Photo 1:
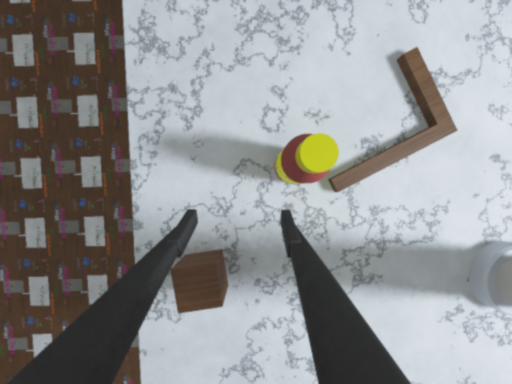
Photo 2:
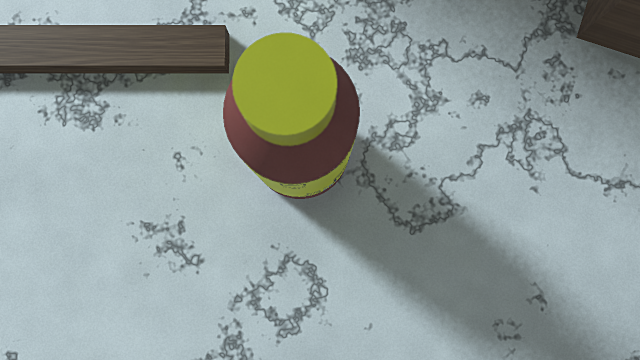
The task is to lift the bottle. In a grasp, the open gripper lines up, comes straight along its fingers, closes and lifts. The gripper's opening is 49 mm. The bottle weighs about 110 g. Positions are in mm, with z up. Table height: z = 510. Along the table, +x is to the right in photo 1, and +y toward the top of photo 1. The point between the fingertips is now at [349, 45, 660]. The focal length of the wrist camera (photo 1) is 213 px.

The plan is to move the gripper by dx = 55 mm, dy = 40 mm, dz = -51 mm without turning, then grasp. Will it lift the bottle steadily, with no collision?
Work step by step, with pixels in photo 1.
Open fingertips: [281, 158] and [340, 159]
Their height above the table: 100 mm
Way in: clear.
The fingers overlap it by 24 mm from their tips.
Width at the pads: 27 mm
Once gripped, the pads press on it head-on.
Weight: about 110 g
Center of mass: [300, 162]
The pads can hold that.
Answer: Yes.

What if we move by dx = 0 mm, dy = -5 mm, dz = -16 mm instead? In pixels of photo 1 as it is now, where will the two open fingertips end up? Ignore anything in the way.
[204, 220] and [277, 220]

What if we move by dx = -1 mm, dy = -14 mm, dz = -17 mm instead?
[202, 233] and [275, 233]

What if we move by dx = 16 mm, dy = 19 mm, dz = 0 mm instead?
[224, 184] and [307, 184]

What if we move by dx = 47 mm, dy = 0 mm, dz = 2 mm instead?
[277, 216] and [362, 217]

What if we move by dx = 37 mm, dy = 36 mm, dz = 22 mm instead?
[261, 149] and [362, 149]

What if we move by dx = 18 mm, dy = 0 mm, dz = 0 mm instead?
[227, 216] and [310, 216]

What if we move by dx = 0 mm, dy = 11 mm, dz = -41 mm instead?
[211, 194] and [274, 195]

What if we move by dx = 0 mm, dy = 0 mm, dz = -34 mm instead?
[210, 209] and [275, 209]
